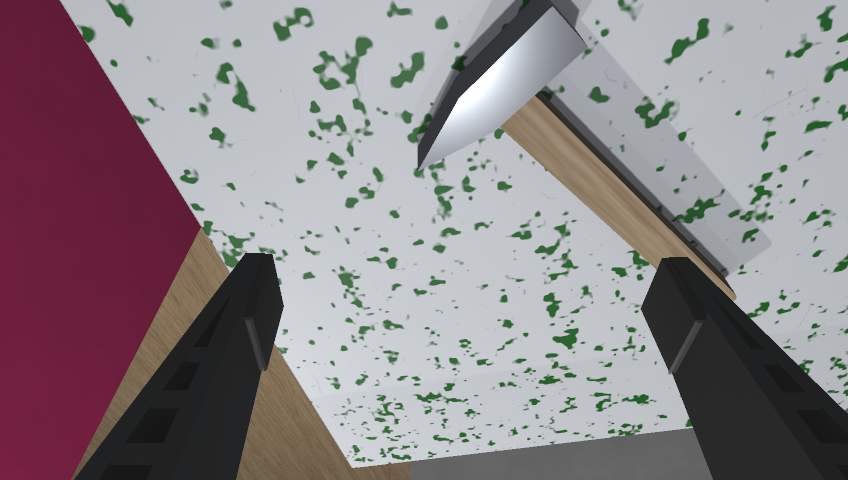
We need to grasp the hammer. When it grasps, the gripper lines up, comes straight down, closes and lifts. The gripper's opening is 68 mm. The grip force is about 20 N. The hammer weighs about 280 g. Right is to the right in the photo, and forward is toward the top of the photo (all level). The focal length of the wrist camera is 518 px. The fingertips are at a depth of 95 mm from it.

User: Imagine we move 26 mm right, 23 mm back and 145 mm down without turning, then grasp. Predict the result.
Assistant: It's held firmly, and lifts cleanly.
